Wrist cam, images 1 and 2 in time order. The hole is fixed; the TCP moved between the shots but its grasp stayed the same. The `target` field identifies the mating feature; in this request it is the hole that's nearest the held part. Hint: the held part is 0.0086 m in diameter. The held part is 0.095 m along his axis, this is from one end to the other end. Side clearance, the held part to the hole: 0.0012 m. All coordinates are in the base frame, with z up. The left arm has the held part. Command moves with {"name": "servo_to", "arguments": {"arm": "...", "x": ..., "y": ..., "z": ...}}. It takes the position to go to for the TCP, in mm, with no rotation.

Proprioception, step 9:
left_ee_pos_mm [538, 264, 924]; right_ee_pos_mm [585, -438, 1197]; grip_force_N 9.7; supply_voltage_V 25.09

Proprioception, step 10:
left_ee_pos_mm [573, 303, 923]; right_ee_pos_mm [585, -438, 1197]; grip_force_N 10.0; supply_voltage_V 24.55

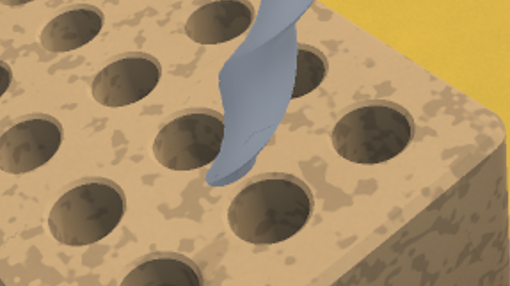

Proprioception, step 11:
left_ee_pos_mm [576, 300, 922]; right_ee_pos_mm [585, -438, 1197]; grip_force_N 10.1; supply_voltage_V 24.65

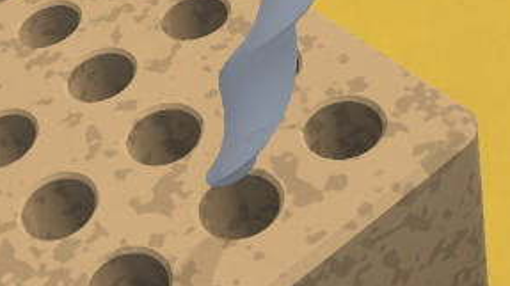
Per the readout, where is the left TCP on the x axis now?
576 mm

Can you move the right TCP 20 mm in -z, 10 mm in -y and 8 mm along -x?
{"name": "servo_to", "arguments": {"arm": "right", "x": 577, "y": -448, "z": 1177}}

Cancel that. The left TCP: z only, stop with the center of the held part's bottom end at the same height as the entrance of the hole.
{"name": "servo_to", "arguments": {"arm": "left", "x": 576, "y": 300, "z": 914}}

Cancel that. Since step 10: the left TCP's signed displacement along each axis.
[3, -3, -1]
